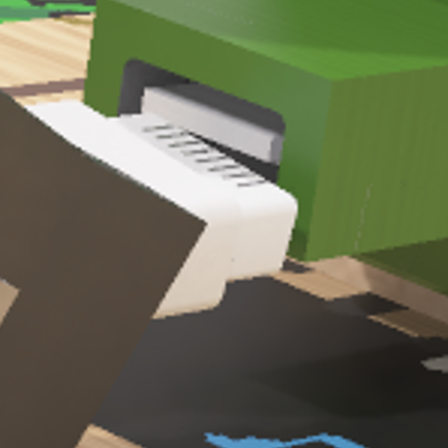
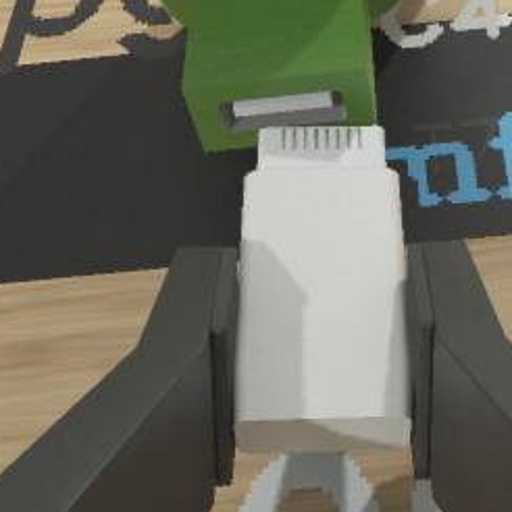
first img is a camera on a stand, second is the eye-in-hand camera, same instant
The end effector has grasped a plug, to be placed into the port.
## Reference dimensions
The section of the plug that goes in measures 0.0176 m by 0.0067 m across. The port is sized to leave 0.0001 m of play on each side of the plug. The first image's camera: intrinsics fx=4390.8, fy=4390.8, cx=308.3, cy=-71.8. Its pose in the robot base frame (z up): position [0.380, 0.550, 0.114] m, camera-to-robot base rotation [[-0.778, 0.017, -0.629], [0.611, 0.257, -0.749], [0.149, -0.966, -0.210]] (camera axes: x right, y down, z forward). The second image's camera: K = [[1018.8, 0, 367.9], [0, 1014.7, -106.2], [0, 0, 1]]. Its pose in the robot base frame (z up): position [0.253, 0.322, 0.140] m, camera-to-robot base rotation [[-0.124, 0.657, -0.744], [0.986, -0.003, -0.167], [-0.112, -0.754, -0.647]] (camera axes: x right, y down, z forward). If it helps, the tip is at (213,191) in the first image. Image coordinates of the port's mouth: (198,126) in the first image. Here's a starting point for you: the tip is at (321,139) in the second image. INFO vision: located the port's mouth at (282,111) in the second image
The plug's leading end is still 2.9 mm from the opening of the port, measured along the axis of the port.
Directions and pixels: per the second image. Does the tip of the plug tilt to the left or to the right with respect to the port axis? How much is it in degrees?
1° right

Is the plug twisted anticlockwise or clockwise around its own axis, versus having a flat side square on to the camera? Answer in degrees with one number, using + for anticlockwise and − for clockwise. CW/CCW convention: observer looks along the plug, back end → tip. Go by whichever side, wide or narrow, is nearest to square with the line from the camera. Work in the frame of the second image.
0

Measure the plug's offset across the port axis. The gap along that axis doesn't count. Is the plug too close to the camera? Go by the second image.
No.

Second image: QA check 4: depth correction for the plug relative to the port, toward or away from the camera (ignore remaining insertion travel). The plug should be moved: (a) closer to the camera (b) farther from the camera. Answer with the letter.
a

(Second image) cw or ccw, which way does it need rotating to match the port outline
ccw

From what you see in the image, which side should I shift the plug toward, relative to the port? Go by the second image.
The left

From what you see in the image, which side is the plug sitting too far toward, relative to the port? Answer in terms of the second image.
The right
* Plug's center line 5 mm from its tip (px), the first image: (169,198)
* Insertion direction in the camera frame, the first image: [0.66, -0.06, 0.75]
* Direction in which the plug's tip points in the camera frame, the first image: [0.67, -0.06, 0.74]
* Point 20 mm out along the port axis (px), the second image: (280,237)
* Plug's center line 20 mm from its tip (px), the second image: (322,268)
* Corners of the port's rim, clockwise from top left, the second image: (216,103), (341,89), (347,119), (225,132)
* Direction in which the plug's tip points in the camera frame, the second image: [-0.04, -0.65, 0.76]
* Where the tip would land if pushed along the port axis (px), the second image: (321,123)
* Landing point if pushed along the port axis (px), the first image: (238,187)

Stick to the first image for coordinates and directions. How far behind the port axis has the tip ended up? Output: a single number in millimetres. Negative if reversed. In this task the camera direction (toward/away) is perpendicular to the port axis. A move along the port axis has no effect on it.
-3.3

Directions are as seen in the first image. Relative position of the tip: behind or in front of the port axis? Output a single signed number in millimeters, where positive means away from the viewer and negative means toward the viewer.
-3.3
